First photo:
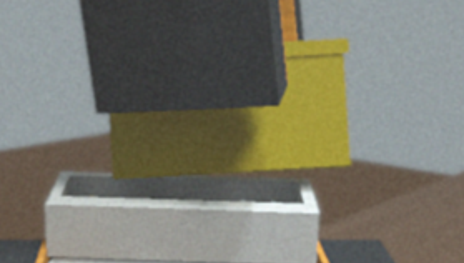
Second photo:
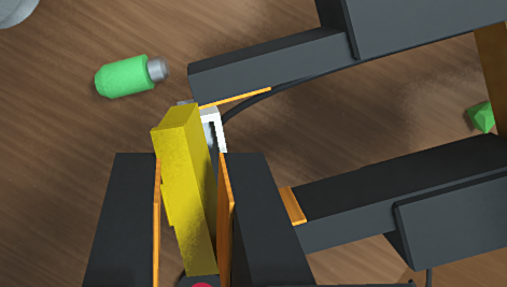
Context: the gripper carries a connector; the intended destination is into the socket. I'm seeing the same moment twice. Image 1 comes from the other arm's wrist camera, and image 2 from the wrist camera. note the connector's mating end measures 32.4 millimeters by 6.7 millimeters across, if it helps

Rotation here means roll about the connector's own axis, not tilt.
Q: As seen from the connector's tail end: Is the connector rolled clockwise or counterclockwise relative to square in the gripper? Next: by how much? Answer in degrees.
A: counterclockwise, 14°
